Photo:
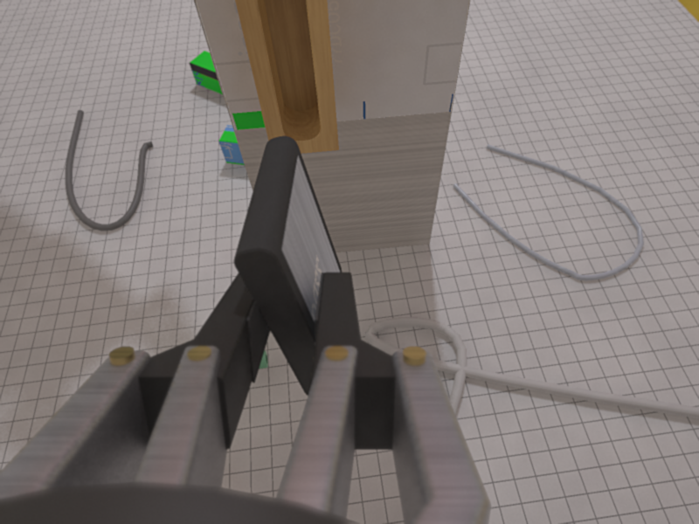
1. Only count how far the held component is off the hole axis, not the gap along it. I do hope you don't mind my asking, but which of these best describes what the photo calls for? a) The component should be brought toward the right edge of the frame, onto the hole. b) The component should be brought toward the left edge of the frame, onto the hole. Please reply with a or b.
b
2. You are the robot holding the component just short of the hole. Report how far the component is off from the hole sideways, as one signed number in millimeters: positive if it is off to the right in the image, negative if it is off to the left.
+3.6 mm
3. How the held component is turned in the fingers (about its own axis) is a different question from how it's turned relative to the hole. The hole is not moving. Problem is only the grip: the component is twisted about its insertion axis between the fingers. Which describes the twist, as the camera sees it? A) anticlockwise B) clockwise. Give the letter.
A
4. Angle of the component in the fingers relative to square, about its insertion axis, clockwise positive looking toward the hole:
-14°
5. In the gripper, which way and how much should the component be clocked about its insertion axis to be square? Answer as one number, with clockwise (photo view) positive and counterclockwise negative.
14°
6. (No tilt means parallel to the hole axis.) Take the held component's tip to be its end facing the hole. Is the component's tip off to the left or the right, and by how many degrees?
The right, 6°
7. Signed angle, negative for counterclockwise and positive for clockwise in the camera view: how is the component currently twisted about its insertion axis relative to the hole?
-11°
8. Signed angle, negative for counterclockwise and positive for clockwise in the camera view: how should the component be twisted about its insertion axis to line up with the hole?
11°
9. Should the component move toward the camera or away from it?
toward
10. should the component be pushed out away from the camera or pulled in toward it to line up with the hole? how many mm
pulled in toward the camera, 20.0 mm
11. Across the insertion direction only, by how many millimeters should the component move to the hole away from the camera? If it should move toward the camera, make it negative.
-20.0 mm
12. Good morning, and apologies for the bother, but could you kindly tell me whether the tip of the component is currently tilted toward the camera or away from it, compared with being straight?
Away
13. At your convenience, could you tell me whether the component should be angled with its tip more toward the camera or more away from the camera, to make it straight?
Toward
